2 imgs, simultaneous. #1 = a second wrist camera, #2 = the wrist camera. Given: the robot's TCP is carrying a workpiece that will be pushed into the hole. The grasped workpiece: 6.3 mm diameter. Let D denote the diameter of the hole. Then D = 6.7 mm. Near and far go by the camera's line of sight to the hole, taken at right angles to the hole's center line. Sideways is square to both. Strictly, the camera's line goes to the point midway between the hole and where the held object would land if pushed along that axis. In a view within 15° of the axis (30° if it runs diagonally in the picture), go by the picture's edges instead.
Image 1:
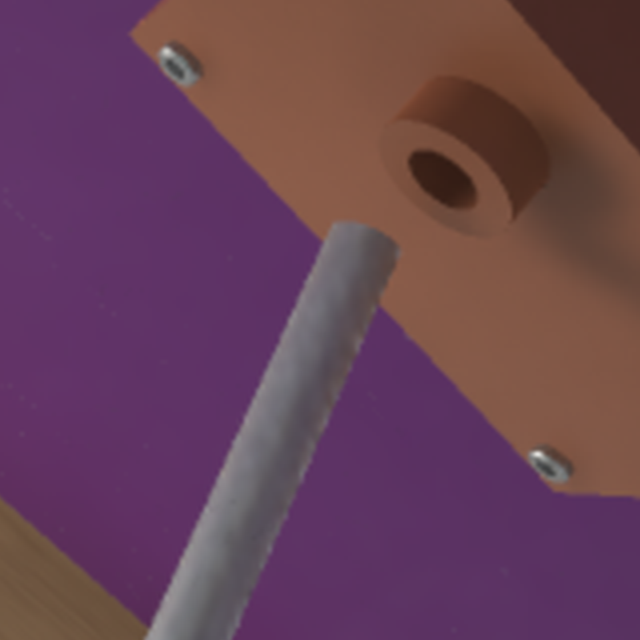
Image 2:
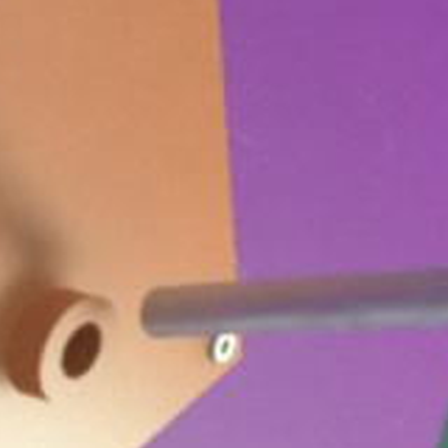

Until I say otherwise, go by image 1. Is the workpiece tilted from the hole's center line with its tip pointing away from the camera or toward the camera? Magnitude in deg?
3 deg toward

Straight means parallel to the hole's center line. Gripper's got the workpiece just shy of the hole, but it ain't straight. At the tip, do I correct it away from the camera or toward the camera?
Away

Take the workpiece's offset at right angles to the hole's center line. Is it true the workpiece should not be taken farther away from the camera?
Yes

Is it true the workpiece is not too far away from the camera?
No
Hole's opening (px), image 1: (443, 180)
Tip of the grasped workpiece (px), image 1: (366, 239)
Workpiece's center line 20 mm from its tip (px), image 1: (273, 447)
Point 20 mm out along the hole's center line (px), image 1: (287, 357)
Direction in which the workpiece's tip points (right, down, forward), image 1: [0.43, -0.89, 0.17]
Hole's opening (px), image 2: (82, 350)
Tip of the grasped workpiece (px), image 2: (159, 312)
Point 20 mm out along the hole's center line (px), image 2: (220, 388)
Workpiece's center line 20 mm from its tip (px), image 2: (283, 304)
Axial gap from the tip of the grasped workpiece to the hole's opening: 4.1 mm
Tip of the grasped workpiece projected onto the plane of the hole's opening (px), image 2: (133, 305)
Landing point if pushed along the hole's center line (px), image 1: (395, 206)
